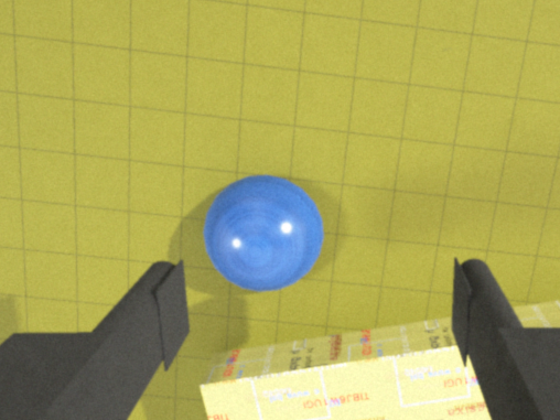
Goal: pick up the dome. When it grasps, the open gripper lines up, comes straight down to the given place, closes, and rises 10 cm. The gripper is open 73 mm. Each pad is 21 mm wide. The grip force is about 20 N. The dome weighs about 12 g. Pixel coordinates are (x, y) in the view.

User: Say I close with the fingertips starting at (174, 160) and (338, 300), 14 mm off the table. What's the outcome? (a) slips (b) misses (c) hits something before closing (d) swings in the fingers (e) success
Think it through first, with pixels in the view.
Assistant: Way in: clear.
The fingers overlap it by 8 mm from their tips.
They meet a corner or a slope.
That's too steep for friction to hold.
Answer: a
